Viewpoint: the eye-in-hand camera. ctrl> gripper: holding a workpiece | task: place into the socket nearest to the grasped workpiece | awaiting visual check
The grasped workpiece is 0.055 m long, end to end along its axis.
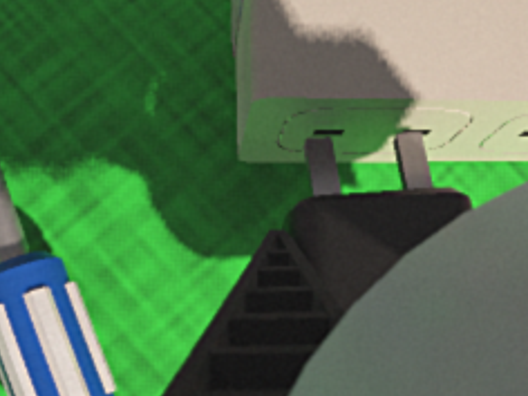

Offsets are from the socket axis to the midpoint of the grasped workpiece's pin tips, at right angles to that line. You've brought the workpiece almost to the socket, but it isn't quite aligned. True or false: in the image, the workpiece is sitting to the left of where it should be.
True

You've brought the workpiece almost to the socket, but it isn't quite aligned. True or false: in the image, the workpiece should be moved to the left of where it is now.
False

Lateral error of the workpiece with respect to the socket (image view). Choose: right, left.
Left

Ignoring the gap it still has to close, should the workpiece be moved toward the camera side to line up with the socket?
No

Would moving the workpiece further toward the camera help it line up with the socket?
No

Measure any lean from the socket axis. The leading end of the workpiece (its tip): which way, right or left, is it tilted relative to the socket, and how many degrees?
Left, 6°

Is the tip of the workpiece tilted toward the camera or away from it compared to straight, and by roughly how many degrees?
Away from the camera, 12°

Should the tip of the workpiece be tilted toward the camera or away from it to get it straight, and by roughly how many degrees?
Toward the camera, 12°

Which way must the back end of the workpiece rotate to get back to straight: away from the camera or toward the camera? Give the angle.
Away from the camera, 12°
